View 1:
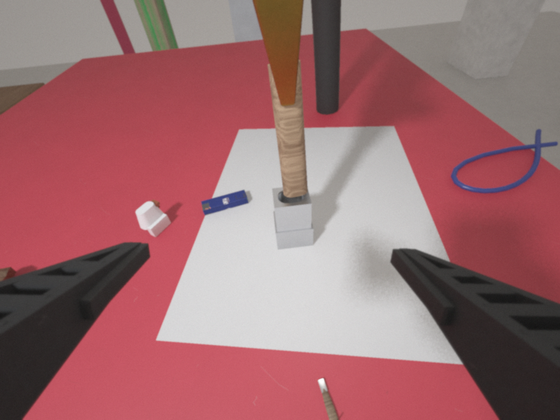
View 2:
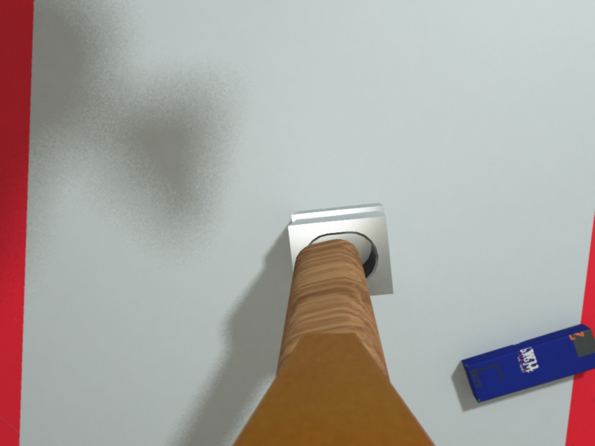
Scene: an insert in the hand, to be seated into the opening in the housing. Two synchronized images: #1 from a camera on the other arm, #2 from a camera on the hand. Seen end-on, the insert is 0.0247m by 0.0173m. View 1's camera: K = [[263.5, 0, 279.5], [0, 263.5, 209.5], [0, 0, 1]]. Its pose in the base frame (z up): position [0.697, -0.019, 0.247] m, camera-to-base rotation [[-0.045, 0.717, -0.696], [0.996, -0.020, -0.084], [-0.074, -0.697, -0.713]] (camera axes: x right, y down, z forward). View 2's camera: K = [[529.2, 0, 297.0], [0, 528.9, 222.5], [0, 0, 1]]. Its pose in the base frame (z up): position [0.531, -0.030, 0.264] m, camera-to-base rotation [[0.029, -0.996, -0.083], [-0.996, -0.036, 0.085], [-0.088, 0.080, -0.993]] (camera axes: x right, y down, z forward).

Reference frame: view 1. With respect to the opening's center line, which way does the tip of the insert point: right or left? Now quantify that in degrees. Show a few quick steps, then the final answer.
Tip at (295, 191)
50 mm back along its center line: (291, 144)
If it were straight, that would be at (293, 148)
The difference has a component of 2.2 px left
At about 1.14 px/mm, that's 2.2 / 1.14 = 1.9 mm
Its tail end leans asin(1.9 / 50) = 2° that way, so its tip points right
Final answer: 2 deg right
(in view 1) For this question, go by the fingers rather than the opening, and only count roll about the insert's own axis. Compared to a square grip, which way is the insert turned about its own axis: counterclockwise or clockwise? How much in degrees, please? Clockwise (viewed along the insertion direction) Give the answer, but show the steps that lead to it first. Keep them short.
Across its tip, its midline runs from (283, 194) to (307, 189)
Square in the fingers, that would run from (283, 192) to (307, 190)
So it's rolled about 12° counterclockwise
Final answer: 12 deg counterclockwise
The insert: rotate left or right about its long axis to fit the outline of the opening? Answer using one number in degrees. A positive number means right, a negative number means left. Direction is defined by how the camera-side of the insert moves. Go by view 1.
-7
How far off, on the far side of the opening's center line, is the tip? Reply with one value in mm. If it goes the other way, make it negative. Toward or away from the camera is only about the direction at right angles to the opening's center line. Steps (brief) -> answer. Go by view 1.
Tip at (295, 191), opening at (291, 195)
Gap along the axis ≈ 4.3 mm
Pushed straight in, it lands at (295, 194)
Its miss has a component of 0.6 px to the far side
Scale that way ≈ 0.67 px/mm
Offset = 0.6 / 0.67 = 0.9 mm
Final answer: 0.9
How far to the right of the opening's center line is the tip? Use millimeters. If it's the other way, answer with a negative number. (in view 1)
4.7
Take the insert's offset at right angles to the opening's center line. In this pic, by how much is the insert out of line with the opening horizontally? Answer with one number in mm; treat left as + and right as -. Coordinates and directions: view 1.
-4.7 mm
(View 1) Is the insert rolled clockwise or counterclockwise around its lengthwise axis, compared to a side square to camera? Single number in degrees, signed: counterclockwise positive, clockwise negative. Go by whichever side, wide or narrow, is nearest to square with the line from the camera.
12
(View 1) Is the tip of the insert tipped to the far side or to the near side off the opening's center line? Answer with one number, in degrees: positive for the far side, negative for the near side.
-9
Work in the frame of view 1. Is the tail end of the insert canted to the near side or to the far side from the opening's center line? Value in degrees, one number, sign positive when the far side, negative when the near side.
9
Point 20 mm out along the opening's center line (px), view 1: (290, 180)
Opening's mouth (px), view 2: (340, 259)
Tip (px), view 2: (327, 263)
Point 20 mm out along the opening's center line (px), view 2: (340, 268)
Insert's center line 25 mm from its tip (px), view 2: (328, 287)
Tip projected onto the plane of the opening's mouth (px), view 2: (328, 262)
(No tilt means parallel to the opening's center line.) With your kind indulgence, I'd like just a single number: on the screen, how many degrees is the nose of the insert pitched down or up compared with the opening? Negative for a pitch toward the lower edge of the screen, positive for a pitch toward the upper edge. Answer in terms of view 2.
+9°
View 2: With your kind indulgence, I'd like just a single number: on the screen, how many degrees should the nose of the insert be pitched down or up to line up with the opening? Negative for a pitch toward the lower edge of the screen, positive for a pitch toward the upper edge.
-9°
